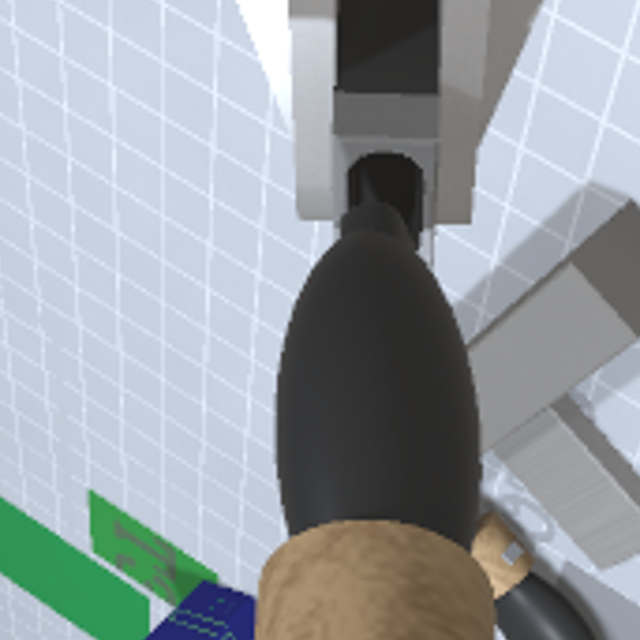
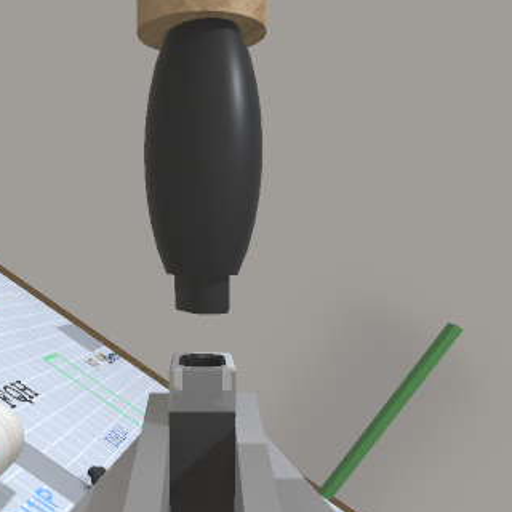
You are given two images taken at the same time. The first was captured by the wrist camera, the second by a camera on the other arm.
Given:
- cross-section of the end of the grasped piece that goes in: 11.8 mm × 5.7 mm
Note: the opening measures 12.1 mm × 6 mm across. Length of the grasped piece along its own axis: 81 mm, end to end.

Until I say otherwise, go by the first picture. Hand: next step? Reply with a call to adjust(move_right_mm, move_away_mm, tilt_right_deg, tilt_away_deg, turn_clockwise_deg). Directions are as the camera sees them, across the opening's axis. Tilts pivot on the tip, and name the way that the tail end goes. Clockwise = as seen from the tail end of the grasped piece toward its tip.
adjust(-0.1, 2.1, 0, 0, 22)
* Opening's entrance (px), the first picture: [384, 210]
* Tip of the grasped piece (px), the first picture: [384, 251]
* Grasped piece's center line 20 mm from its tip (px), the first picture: [381, 420]
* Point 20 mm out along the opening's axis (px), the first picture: [380, 369]
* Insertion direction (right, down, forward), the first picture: [0.00, -0.83, 0.55]
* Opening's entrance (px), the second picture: [202, 359]
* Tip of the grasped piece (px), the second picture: [201, 311]
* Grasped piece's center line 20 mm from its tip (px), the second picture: [201, 170]
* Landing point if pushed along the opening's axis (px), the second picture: [201, 362]
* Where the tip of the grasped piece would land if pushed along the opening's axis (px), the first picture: [386, 192]
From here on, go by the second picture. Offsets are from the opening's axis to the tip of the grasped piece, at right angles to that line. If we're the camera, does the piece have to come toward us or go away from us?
away from us
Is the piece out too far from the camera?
No
